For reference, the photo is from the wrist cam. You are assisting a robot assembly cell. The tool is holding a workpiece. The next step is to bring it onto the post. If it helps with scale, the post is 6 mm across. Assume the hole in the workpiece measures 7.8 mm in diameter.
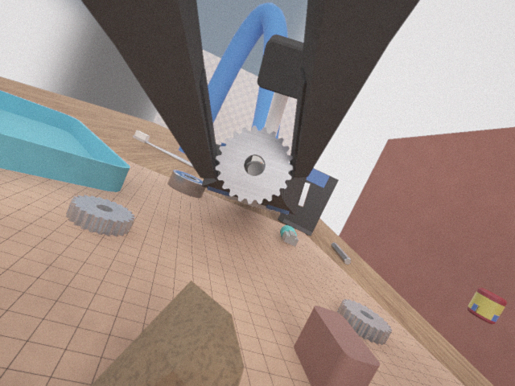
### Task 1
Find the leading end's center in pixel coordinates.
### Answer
(254, 165)
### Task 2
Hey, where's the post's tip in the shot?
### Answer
(255, 170)
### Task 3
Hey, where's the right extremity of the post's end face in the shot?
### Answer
(263, 170)
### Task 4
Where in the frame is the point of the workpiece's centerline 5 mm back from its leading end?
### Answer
(254, 165)
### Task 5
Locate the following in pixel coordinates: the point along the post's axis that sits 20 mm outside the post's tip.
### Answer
(255, 167)
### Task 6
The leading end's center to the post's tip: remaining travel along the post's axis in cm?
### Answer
Unclear from nearly end-on: roughly 0.00 to 0.50 cm. A look from the side would settle it.
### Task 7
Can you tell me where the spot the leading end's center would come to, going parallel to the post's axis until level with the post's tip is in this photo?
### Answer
(254, 166)
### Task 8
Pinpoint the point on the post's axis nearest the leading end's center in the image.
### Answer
(255, 170)
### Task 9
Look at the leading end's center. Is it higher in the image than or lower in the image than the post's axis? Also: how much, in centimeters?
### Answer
Higher, 0.18 cm
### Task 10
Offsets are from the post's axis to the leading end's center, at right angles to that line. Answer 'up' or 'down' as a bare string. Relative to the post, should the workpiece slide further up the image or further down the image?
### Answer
down
